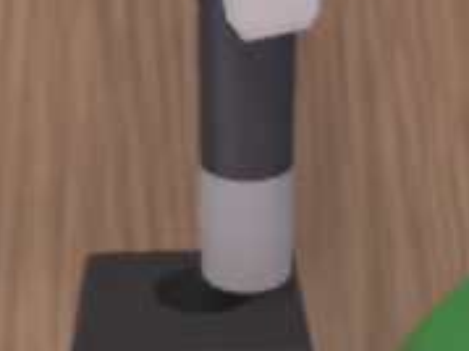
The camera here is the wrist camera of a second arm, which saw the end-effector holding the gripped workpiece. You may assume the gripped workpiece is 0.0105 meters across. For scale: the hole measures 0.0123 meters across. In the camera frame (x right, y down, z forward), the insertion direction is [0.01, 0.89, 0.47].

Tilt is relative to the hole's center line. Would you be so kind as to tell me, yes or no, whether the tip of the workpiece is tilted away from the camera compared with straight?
Yes

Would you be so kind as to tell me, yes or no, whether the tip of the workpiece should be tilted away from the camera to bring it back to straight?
No

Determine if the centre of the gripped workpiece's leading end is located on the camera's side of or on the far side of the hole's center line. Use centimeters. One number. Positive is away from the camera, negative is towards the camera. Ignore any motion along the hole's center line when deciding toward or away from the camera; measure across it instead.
+0.1
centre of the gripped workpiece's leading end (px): [246, 272]
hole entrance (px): [205, 288]
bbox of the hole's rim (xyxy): [154, 265, 257, 313]
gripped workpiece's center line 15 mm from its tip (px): [246, 155]
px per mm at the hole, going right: 8.4
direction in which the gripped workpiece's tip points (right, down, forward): [0.01, 0.86, 0.51]
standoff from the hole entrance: 0.2 cm
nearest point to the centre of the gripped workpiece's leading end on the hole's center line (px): [205, 276]
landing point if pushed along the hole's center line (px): [246, 285]
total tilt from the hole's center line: 3 degrees
